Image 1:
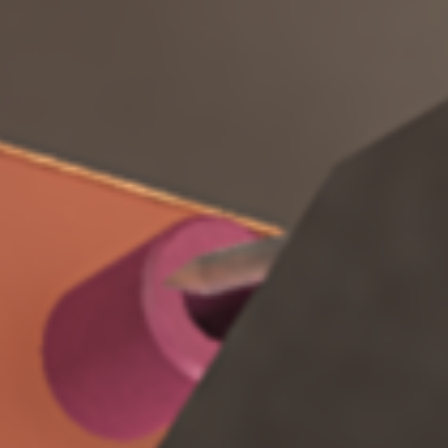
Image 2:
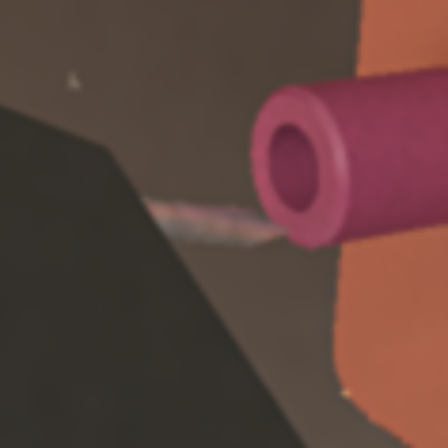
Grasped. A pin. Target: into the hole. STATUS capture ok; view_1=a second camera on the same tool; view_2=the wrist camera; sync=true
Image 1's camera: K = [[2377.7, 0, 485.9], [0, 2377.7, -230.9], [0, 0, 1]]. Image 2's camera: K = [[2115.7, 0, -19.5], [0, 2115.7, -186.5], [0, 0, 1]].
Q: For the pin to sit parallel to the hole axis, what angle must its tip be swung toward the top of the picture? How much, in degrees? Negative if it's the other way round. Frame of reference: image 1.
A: -11
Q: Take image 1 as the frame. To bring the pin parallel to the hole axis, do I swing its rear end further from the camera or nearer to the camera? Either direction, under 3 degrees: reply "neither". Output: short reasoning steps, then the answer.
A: If it were straight, the pin would be seen about 34° from end-on
It's seen about 44° from end-on
Its rear end leans 44 - 34 = 10° further from the camera, so its tip points nearer to the camera
Answer: nearer
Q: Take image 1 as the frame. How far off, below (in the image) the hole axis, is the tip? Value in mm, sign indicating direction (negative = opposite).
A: -1.9
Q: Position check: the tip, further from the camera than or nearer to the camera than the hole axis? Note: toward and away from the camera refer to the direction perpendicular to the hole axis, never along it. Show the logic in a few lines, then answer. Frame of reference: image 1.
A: Image 1: tip at [163, 284], hole at [224, 296]
Image 2: tip at [288, 231], hole at [293, 167]
Let g be the gap along the axis, d the offset away from image 1's camera, and s the offset downward in image 1
s ≈ -1.9 mm
In image 1 it looks -2.1 mm out along the axis: 0.58 g + 0.82 d + 0.01 s = -2.1
In image 2 it looks 0.8 mm out along the axis: 0.82 g + 0.15 d - 0.55 s = 0.8
Solving: g = 0.2 mm, d = -2.7 mm
Answer: nearer
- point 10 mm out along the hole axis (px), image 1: [342, 230]
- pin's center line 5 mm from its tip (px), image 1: [240, 264]
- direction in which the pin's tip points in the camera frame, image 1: [-0.76, 0.30, 0.58]
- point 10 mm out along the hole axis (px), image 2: [122, 193]
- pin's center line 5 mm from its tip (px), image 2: [212, 224]
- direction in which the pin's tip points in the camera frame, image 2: [0.82, 0.18, 0.54]
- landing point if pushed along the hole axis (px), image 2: [291, 231]
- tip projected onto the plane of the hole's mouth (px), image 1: [161, 285]
